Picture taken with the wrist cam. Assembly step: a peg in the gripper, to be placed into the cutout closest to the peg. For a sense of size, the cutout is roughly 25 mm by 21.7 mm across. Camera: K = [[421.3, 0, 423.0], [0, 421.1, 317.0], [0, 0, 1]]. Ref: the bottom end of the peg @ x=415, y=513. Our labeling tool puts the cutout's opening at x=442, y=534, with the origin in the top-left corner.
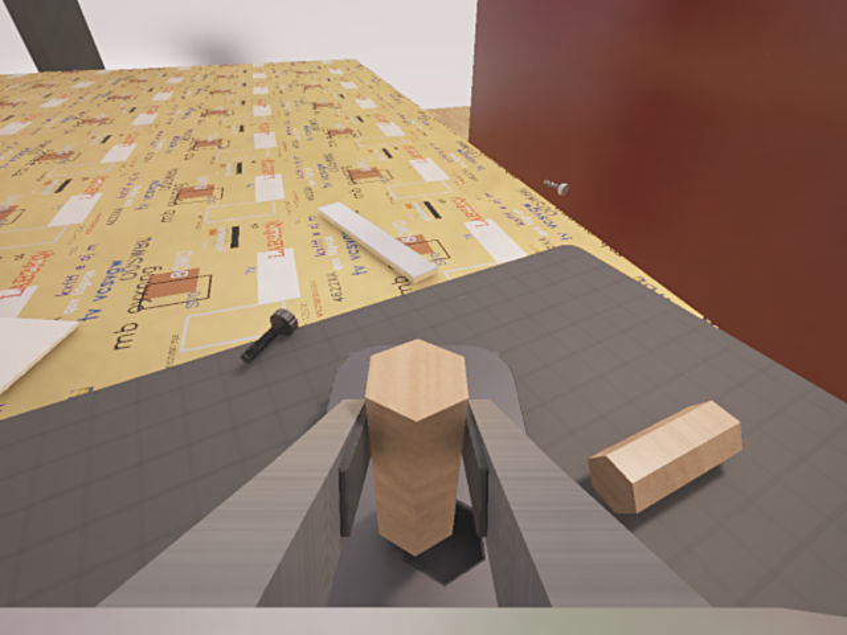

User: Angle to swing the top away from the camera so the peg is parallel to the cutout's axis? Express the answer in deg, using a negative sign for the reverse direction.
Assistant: -1
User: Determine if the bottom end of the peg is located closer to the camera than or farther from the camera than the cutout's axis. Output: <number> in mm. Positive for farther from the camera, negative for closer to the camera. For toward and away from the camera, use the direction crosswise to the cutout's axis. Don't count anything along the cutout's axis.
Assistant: 3
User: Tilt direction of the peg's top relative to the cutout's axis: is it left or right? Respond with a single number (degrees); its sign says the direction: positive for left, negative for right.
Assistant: -1
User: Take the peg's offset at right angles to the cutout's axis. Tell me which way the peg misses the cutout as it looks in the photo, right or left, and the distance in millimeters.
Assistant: Left, 8 millimeters
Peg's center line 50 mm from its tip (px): x=417, y=394
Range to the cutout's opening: 13.6 cm
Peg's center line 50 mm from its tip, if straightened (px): x=413, y=396
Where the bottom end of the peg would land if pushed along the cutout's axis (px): x=415, y=522
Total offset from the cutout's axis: 9 mm
